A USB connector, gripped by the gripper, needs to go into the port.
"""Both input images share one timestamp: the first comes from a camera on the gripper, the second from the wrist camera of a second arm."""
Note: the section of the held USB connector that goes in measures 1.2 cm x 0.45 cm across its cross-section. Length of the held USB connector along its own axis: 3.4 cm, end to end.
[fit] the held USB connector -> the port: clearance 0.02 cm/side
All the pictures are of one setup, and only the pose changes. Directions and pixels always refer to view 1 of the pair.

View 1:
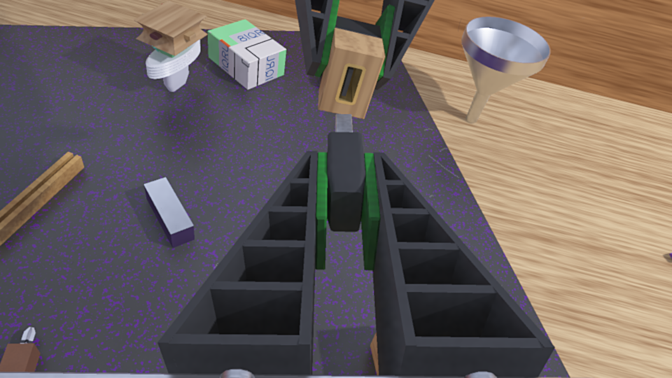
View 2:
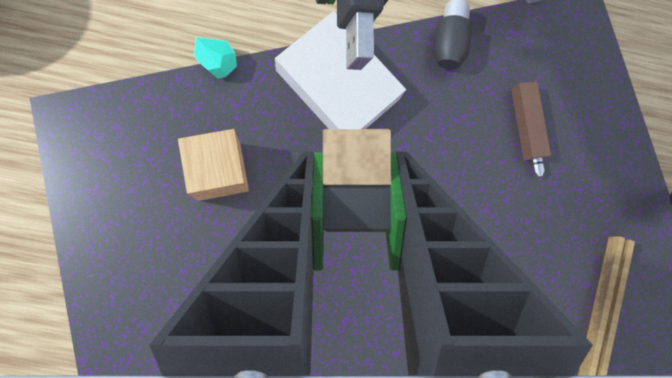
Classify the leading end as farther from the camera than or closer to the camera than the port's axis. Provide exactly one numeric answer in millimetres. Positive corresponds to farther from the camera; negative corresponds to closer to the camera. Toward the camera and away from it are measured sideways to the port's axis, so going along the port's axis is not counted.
+3.7
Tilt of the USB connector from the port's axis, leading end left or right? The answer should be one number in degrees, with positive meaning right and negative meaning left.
0
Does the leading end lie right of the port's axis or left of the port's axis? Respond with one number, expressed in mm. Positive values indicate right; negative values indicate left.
-2.7
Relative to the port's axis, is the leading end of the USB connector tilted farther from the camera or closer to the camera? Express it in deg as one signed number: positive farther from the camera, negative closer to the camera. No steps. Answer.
+1
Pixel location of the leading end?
(342, 131)
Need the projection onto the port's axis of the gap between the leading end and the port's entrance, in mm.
20.0 mm

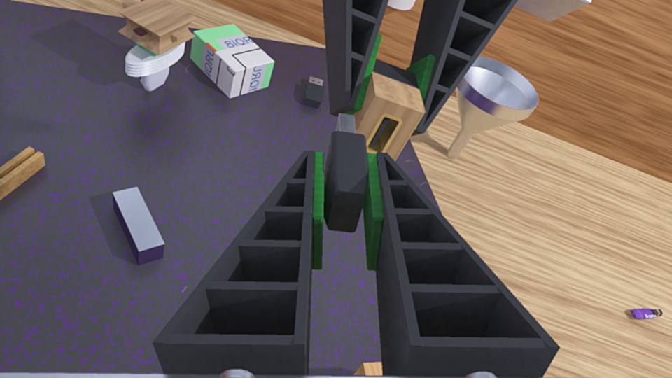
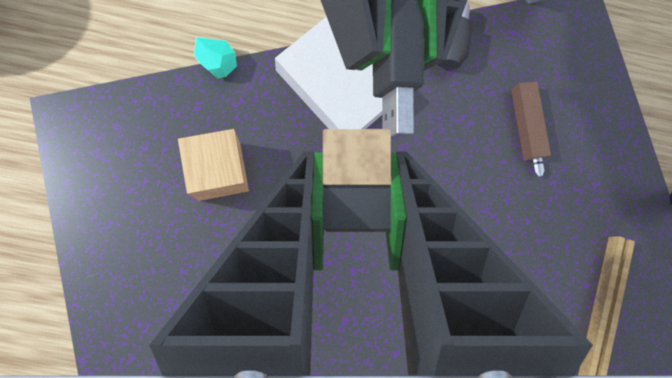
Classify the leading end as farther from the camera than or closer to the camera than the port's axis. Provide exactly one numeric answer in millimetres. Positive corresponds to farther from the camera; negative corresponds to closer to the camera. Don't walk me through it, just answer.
-2.9
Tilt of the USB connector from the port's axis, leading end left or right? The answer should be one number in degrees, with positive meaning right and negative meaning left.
0
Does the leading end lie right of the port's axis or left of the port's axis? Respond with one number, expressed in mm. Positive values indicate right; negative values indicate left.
-11.4
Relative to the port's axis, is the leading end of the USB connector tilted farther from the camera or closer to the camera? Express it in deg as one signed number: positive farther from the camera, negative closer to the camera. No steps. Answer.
0
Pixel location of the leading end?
(343, 131)
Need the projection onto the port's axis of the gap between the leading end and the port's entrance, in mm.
0.1 mm

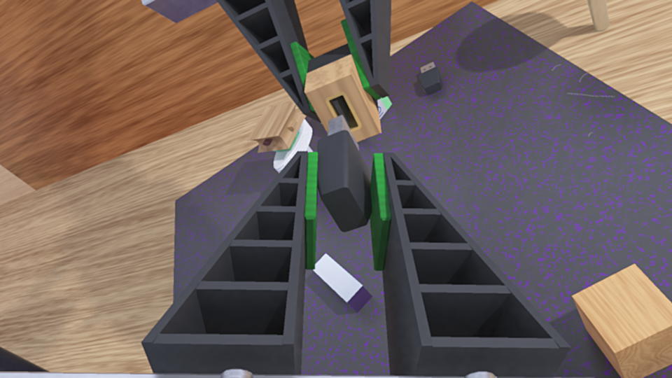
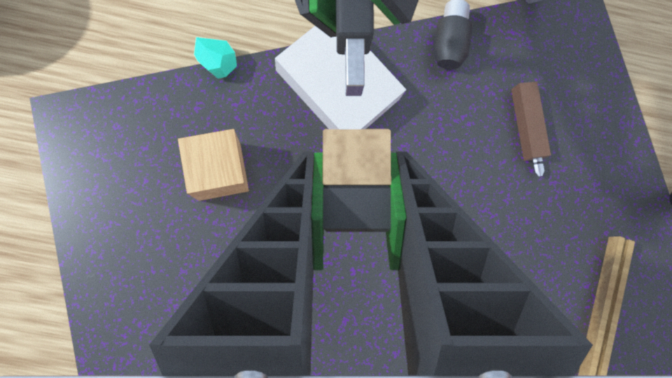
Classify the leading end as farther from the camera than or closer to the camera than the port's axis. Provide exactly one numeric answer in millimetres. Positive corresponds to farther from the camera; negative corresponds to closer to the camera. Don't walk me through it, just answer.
-0.1
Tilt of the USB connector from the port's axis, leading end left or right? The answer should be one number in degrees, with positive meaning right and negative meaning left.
0
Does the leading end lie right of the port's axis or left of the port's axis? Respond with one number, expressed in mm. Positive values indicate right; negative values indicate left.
0.0
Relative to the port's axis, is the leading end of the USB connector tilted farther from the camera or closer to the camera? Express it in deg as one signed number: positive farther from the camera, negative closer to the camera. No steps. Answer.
0
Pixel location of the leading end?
(343, 133)
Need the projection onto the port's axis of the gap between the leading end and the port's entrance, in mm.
11.6 mm

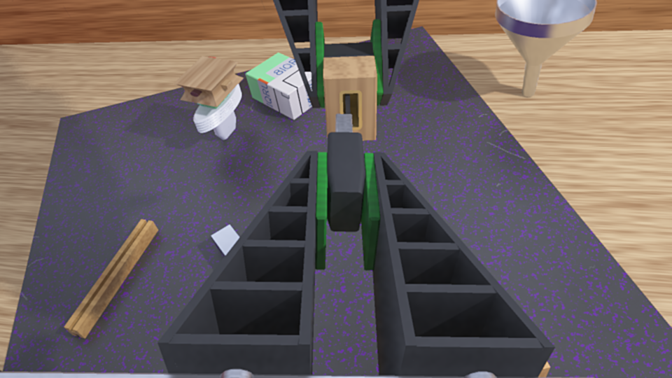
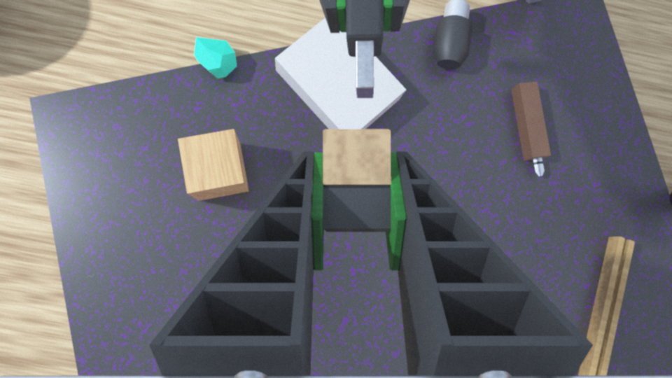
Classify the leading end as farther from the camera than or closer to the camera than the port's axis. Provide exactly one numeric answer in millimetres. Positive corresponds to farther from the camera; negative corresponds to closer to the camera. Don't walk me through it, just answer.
-0.2
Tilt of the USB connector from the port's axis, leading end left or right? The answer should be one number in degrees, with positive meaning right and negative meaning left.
0
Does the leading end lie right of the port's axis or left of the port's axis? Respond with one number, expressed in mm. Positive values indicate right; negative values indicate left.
-2.7
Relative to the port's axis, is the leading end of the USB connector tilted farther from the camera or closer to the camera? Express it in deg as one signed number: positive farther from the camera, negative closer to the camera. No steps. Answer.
0
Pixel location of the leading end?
(342, 131)
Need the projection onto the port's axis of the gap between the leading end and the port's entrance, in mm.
11.0 mm

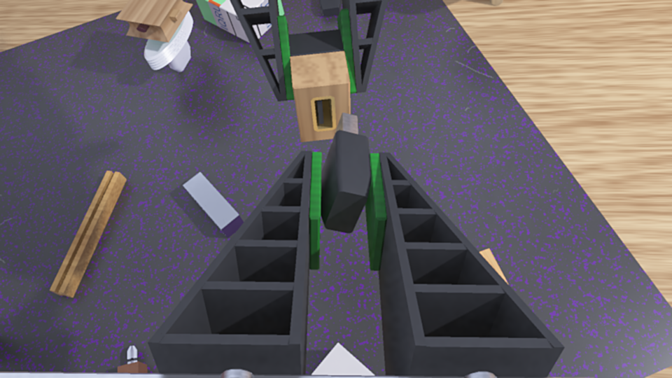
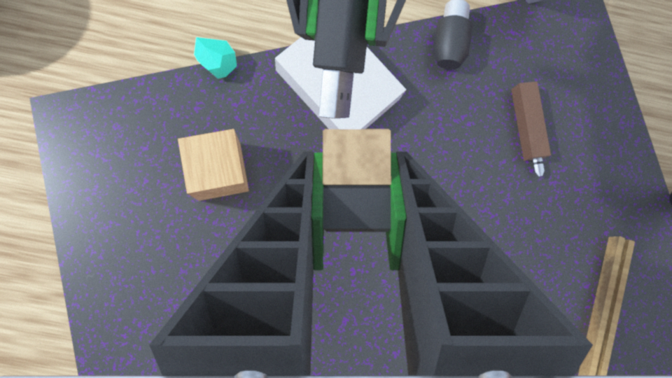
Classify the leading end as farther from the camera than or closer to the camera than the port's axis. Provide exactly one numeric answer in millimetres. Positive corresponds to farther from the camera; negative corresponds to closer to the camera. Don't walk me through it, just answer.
+2.4
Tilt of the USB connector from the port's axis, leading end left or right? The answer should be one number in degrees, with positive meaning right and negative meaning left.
+5
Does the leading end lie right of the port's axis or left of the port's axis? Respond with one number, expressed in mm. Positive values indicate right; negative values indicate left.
+5.0
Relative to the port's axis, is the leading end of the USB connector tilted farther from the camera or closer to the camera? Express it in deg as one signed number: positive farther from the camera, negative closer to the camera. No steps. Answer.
+14
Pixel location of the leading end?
(343, 130)
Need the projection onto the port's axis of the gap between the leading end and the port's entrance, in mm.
5.2 mm
